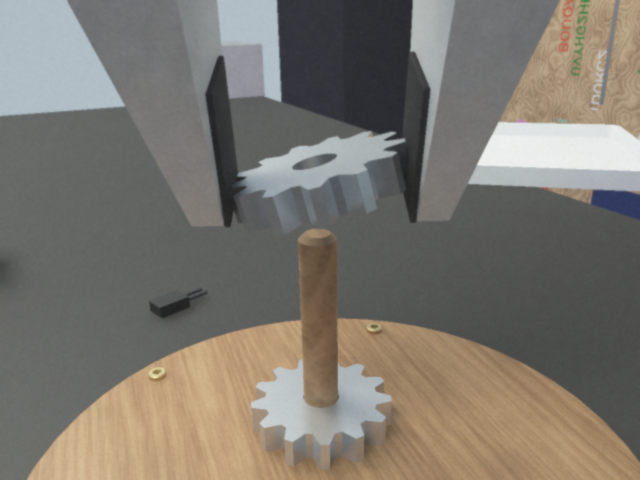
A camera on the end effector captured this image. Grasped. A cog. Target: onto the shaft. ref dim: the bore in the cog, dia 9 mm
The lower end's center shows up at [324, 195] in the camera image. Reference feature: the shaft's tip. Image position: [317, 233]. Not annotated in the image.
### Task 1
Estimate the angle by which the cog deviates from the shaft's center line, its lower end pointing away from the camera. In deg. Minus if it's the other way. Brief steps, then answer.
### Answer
If it were straight, the cog would be seen about 73° from end-on
It's seen about 73° from end-on
Its back end leans 73 - 73 = 0°
Answer: 0
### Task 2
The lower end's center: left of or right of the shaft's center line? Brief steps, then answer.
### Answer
Lower end at [324, 195], shaft at [317, 233]
Gap along the axis ≈ 12.5 mm
Pushed straight on, it lands at [325, 254]
Its miss has a component of 7.5 px right
Scale that way ≈ 4.66 px/mm
Offset = 7.5 / 4.66 = 1.6 mm
Answer: Right
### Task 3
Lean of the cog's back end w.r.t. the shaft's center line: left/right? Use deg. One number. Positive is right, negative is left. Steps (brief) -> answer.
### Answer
Lower end at [324, 195]
10 mm back along its center line: [310, 147]
If it were straight, that would be at [323, 145]
The difference has a component of 12.8 px left
At about 5.26 px/mm, that's 12.8 / 5.26 = 2.4 mm
Its back end leans asin(2.4 / 10) = 14° that way, so its lower end points right
Answer: -14
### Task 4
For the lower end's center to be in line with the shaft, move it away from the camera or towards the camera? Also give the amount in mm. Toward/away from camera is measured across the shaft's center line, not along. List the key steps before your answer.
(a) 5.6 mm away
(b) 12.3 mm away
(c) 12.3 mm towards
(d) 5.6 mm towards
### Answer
Lower end at [324, 195], shaft at [317, 233]
Gap along the axis ≈ 12.5 mm
Pushed straight on, it lands at [325, 254]
Its miss has a component of 21.2 px towards the camera
Scale that way ≈ 1.72 px/mm
Offset = 21.2 / 1.72 = 12.3 mm
Answer: b
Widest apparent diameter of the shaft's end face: 26 px
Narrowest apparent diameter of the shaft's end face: 9 px
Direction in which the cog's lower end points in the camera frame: [0.26, 0.89, 0.36]
